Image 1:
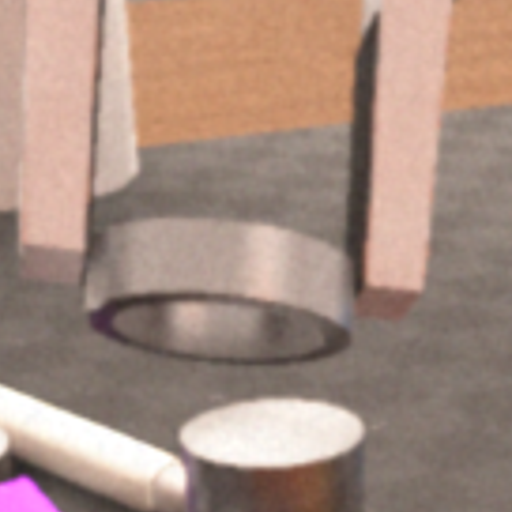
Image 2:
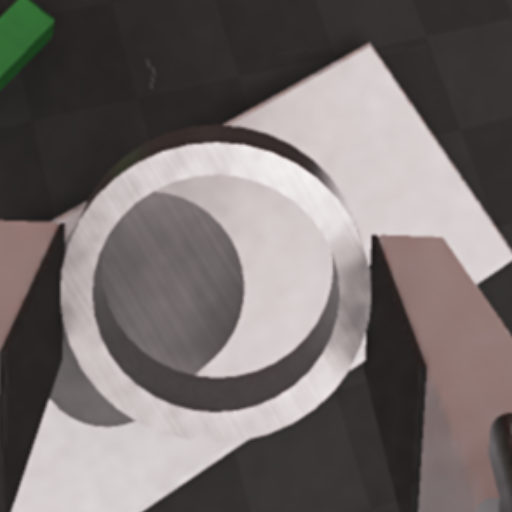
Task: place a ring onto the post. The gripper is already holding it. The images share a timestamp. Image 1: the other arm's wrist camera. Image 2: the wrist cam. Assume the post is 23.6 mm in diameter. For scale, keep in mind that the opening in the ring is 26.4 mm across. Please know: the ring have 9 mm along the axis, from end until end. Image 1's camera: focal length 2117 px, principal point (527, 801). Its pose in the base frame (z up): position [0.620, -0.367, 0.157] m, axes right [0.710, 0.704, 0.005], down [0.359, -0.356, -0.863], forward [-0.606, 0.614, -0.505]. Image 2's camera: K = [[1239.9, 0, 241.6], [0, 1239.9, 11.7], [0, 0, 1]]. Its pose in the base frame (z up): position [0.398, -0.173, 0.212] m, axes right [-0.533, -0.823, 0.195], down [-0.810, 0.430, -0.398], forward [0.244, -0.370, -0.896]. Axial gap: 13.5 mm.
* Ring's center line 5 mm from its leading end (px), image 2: (216, 281)
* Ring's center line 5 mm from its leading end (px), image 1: (221, 292)
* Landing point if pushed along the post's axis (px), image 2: (197, 290)
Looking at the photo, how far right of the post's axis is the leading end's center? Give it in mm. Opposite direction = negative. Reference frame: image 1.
-6
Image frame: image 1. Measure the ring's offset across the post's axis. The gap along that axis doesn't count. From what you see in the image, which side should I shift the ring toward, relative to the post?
The right
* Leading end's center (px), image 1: (219, 332)
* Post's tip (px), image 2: (150, 284)
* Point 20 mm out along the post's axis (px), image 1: (263, 278)
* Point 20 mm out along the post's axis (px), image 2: (174, 247)
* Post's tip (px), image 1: (272, 431)
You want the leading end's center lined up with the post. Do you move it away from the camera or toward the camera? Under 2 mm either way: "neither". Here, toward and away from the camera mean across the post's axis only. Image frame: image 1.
neither
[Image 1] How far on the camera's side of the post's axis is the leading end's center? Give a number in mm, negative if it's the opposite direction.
0
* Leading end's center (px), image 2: (217, 266)
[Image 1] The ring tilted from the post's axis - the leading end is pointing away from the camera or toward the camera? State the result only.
Toward
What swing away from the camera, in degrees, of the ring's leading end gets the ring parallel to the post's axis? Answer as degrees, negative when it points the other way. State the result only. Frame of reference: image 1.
32
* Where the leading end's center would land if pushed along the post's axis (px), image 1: (226, 434)
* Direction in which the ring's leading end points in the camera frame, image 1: [-0.05, 1.00, -0.04]
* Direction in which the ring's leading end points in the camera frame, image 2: [-0.01, -0.13, 0.99]
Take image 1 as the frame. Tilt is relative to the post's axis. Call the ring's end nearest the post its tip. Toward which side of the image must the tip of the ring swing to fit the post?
Right
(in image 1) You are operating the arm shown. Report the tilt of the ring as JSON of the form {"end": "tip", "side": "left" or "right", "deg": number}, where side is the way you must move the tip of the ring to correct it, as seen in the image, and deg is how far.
{"end": "tip", "side": "right", "deg": 7}
